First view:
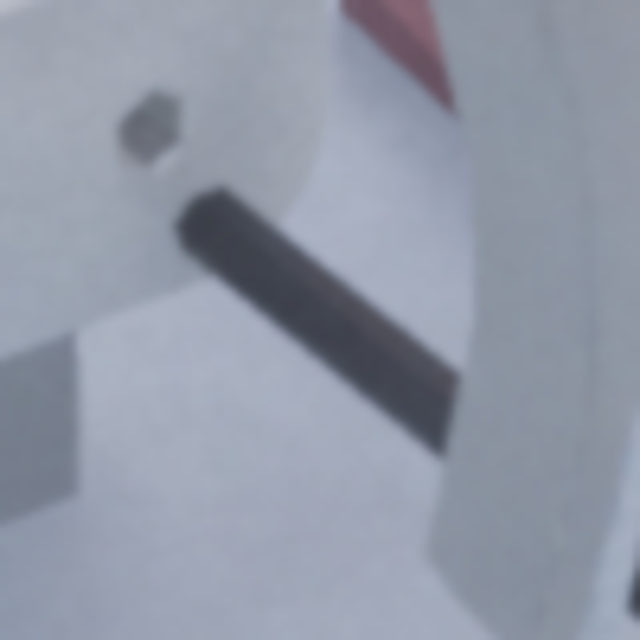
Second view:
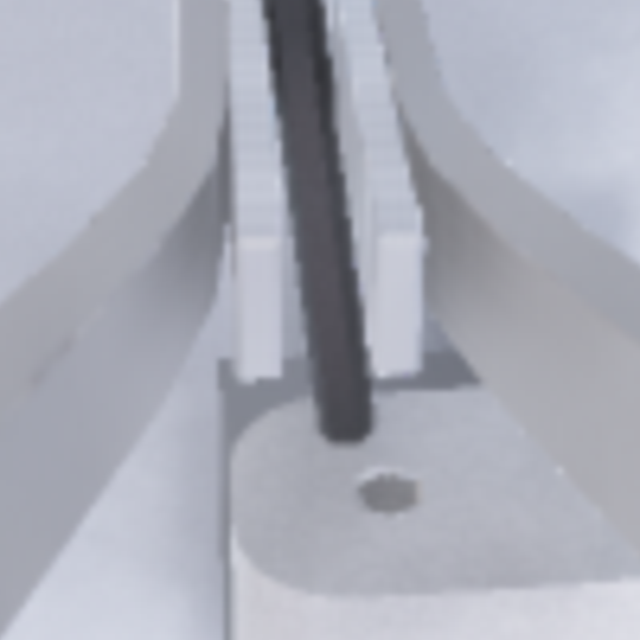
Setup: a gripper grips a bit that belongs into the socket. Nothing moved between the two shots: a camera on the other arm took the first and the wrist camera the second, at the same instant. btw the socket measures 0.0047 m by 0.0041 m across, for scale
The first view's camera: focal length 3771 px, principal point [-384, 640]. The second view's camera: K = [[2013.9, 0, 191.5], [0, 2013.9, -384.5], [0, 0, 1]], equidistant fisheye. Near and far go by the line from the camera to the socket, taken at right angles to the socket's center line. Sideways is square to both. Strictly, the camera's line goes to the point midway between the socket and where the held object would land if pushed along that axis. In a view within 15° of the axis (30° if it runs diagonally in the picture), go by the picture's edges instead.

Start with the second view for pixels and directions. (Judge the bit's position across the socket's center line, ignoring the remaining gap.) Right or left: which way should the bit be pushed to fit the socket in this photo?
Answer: It should be pushed to the right.
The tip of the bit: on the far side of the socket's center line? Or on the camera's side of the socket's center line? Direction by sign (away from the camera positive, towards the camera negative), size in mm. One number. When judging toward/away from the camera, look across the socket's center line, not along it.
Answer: 5.6
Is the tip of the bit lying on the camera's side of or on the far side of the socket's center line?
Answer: far side
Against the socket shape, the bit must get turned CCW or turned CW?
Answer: CW
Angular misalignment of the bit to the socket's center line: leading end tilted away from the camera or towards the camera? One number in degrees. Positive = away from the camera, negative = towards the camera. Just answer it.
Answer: -8
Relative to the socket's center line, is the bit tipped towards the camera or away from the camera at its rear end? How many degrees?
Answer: 8 degrees away
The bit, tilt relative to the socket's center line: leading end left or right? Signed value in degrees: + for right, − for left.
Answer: 7
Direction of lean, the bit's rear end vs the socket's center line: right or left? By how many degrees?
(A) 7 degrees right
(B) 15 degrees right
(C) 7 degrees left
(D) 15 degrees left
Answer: C
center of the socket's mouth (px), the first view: [155, 134]
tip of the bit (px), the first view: [199, 215]
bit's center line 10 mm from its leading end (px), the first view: [321, 313]
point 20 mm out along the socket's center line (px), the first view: [383, 301]
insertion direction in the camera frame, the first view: [-0.47, -0.51, 0.72]
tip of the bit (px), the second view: [347, 433]
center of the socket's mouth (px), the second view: [388, 490]
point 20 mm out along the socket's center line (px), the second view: [396, 281]
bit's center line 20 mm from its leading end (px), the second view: [318, 203]
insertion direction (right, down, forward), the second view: [0.03, 0.94, 0.35]
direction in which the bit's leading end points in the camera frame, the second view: [0.13, 0.97, 0.20]
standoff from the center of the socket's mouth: 0.4 mm
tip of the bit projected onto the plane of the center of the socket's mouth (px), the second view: [347, 437]
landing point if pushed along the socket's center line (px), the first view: [194, 211]
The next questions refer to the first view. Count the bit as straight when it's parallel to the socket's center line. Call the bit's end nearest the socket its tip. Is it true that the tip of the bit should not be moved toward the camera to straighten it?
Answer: Yes
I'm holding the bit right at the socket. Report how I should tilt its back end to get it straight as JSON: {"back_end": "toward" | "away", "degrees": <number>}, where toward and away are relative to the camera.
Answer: {"back_end": "toward", "degrees": 11}
